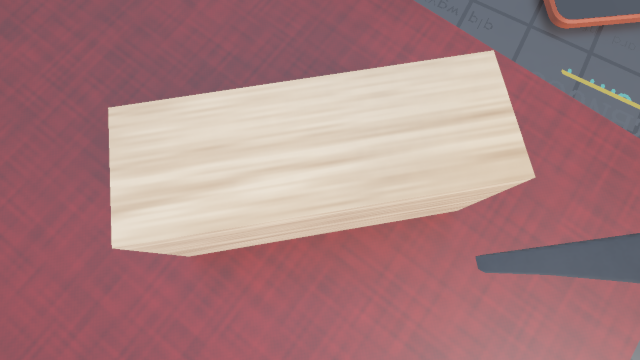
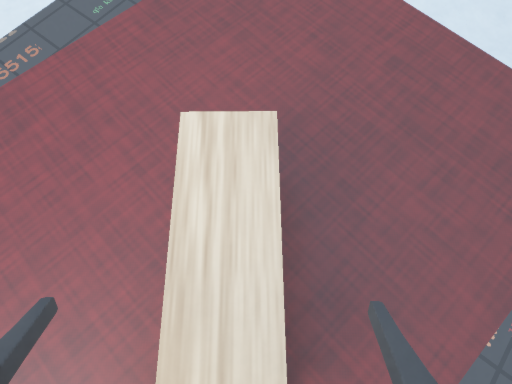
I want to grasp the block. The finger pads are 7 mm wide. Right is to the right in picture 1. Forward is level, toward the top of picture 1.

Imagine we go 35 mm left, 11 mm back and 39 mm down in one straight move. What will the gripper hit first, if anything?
Nothing
